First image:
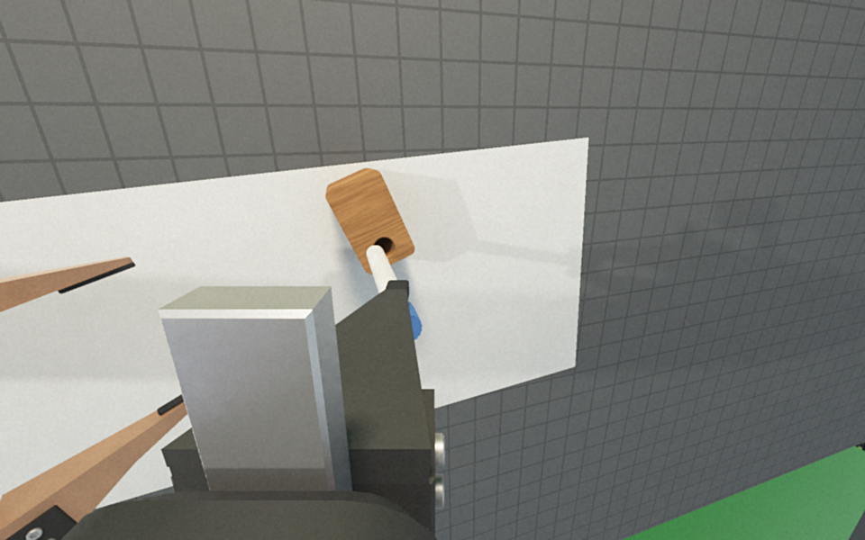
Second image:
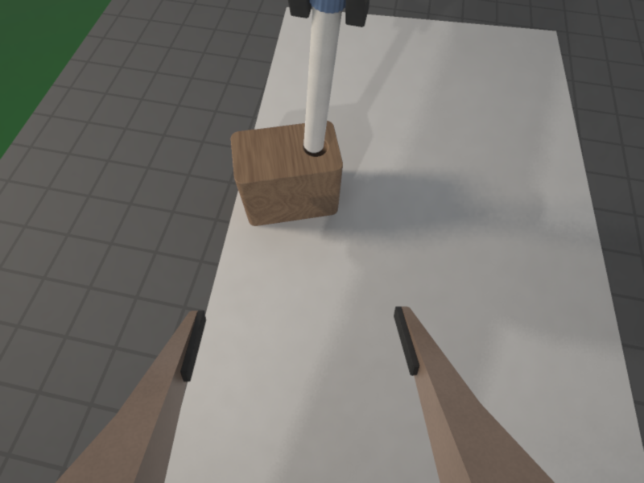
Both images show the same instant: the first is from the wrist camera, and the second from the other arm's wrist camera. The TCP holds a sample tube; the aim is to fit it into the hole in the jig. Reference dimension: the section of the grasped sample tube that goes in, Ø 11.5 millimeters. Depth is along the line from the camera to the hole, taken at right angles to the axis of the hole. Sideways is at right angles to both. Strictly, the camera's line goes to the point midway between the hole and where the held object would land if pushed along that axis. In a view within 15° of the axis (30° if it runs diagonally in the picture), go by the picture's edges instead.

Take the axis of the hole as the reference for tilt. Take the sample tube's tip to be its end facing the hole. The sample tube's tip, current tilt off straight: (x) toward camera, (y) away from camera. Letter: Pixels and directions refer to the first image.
x
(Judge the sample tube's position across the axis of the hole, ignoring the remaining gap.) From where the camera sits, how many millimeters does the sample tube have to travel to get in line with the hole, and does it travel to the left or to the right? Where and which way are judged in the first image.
8 mm, to the right
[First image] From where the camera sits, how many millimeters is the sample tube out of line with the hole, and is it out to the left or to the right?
8 mm, to the left
